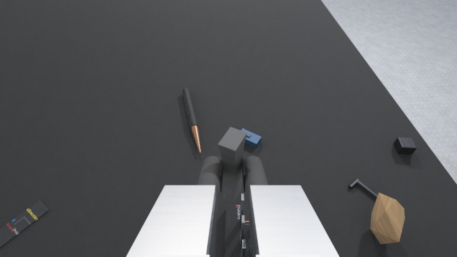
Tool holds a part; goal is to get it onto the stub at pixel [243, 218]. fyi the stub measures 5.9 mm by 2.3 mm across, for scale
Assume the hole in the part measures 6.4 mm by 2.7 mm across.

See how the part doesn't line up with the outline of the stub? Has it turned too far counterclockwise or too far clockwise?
clockwise
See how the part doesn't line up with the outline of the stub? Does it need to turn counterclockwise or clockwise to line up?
counterclockwise
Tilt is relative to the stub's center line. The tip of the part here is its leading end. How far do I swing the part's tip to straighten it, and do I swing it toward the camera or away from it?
2.6°, away from the camera
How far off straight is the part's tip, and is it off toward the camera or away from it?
2.6°, toward the camera
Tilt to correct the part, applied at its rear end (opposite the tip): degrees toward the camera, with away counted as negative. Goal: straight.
2.6°
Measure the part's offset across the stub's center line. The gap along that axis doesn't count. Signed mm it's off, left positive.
8 mm
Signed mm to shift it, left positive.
-8 mm
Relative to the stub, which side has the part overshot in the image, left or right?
Left
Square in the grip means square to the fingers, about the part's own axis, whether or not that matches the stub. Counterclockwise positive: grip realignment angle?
+26.4°
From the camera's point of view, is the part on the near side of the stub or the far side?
The far side.
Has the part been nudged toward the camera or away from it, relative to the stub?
Away from it
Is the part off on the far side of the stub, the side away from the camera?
Yes
